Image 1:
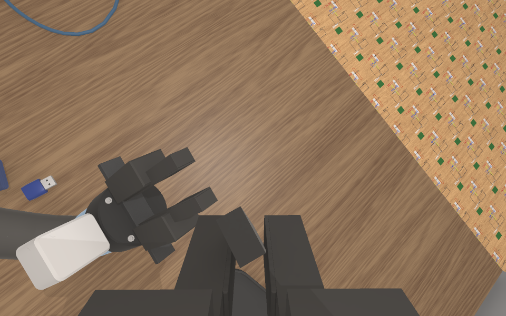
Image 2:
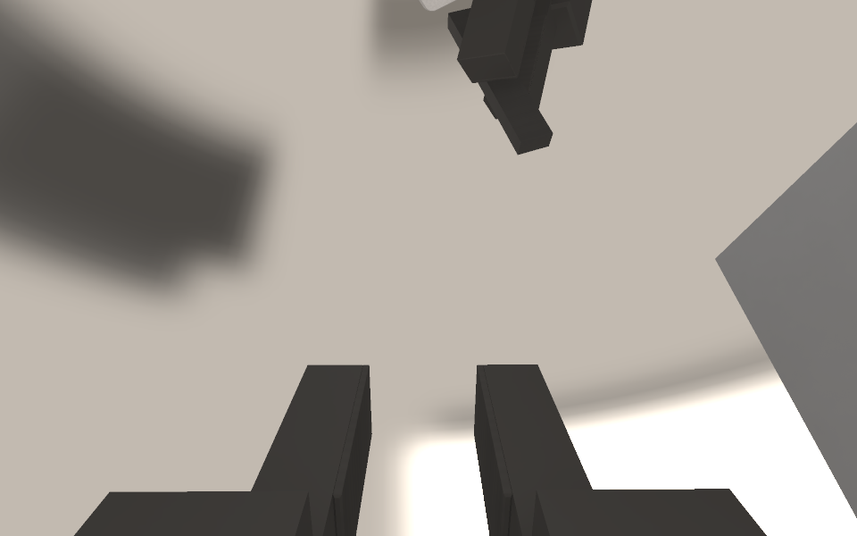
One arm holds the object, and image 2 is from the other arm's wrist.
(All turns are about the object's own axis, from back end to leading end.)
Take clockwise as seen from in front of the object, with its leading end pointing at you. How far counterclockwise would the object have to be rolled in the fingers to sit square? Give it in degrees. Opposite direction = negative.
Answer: +29
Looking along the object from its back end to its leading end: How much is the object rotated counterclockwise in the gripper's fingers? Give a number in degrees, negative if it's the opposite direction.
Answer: +29
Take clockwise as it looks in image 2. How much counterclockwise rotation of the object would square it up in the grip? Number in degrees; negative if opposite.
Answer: +29
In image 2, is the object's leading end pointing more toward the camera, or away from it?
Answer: Toward
